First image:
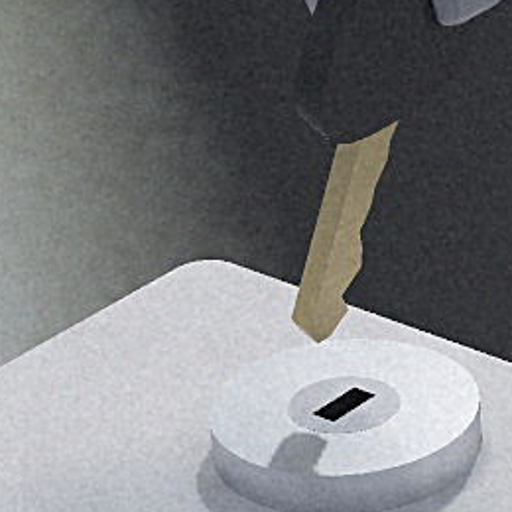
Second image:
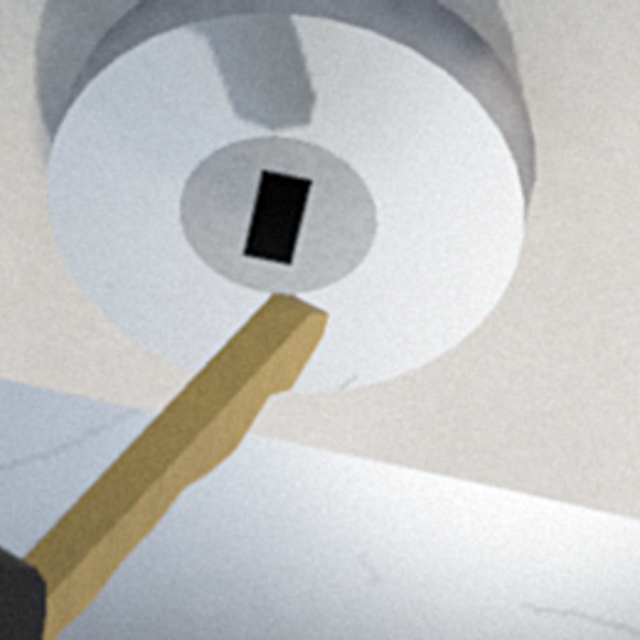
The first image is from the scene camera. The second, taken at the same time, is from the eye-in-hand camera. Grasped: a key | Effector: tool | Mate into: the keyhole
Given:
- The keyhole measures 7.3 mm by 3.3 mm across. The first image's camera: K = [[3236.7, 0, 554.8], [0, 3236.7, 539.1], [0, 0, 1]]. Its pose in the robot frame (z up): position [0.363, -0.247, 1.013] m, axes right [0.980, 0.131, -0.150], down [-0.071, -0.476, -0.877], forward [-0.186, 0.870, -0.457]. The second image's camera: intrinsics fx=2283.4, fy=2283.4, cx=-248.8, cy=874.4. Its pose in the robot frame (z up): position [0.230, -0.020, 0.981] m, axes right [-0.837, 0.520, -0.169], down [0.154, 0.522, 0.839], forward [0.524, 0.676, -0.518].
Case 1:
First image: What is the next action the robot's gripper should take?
Swing the key's tail end 15° left and 15° away from the camera, pivoting on its tip. Move the key 3 mm right and 2 mm toward the camera. Then slide it straight in.
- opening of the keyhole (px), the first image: (344, 404)
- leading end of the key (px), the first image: (314, 333)
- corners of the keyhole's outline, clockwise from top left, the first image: (311, 414), (354, 387), (376, 395), (333, 422)
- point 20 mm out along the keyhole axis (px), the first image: (330, 247)
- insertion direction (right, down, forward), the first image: [0.04, 0.84, 0.54]
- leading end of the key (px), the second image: (307, 315)
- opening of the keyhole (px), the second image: (277, 218)
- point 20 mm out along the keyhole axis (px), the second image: (214, 438)
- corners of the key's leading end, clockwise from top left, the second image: (291, 293), (329, 313), (323, 336), (285, 317)
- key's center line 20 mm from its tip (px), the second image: (128, 508)
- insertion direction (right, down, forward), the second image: [0.31, -0.81, 0.50]
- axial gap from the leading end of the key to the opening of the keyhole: 8 mm
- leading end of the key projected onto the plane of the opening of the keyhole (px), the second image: (330, 228)
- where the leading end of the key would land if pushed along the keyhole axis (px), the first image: (320, 396)
